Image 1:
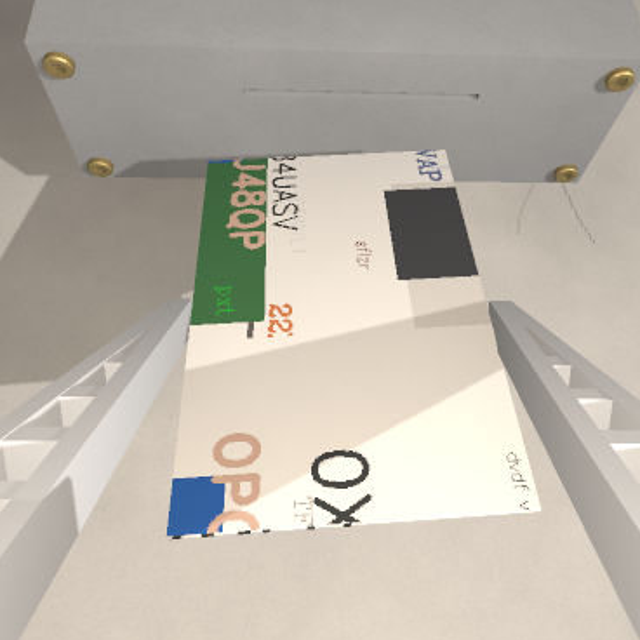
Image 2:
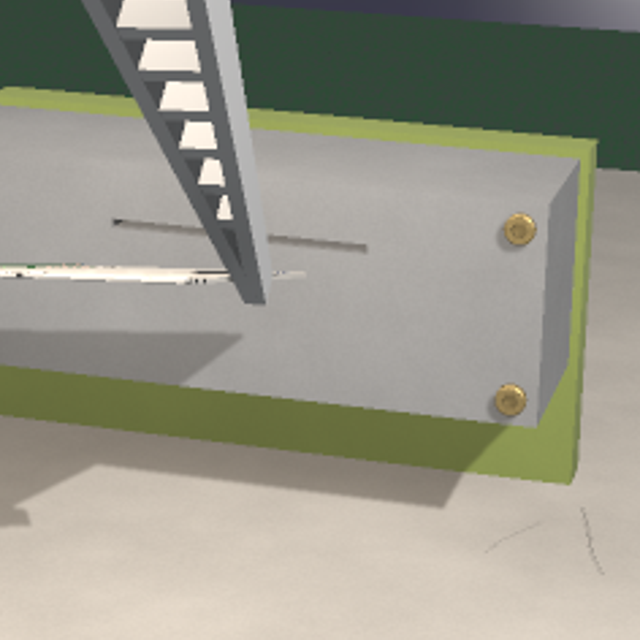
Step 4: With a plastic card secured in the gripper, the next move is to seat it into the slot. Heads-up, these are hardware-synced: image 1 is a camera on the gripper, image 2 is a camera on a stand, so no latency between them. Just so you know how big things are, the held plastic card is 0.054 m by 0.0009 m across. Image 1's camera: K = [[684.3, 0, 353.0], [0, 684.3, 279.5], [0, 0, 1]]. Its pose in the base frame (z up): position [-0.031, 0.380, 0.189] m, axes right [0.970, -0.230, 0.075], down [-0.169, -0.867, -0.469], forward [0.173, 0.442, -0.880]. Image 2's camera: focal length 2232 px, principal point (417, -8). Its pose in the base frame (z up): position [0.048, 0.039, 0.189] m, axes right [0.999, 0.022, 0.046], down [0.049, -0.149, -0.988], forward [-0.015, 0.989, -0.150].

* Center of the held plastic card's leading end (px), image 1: (327, 156)
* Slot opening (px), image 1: (362, 94)
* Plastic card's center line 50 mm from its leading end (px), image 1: (341, 328)
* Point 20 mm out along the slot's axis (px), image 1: (366, 163)
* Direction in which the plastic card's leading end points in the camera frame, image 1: [-0.07, -0.74, 0.67]
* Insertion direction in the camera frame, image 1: [-0.04, -0.88, 0.47]
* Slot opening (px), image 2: (238, 236)
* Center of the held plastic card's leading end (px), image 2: (176, 270)
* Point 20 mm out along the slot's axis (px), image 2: (209, 260)
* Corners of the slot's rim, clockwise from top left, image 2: (113, 218), (366, 244), (366, 254), (113, 228)
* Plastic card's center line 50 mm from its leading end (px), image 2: (97, 273)
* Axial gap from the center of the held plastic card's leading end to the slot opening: 14.9 mm
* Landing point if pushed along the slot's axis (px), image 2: (199, 252)
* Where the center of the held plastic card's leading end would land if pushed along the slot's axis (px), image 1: (326, 106)

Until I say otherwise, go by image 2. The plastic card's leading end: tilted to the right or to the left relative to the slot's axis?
Left

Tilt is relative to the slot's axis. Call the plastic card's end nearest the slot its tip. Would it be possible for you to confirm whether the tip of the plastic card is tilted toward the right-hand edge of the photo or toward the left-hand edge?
It is tilted toward the left-hand edge.

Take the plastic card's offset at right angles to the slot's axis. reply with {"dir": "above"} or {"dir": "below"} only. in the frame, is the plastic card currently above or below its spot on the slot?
{"dir": "below"}

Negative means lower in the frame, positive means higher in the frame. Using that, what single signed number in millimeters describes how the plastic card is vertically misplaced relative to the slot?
-3.9 mm

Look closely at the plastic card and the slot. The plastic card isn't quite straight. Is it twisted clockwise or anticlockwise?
anticlockwise

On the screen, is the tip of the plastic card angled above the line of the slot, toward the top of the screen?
No

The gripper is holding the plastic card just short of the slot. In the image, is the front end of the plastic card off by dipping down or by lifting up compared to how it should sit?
down
